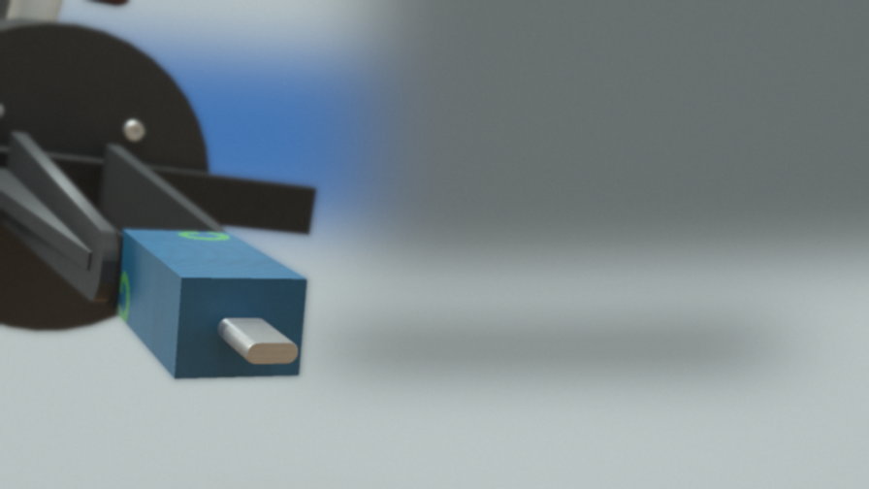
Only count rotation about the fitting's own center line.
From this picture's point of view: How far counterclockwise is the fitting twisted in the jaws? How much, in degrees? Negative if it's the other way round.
4.1

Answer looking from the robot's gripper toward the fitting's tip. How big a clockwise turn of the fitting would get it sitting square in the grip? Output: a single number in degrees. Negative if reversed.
-4.1

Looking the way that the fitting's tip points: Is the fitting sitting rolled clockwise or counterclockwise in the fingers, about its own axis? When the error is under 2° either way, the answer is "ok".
clockwise
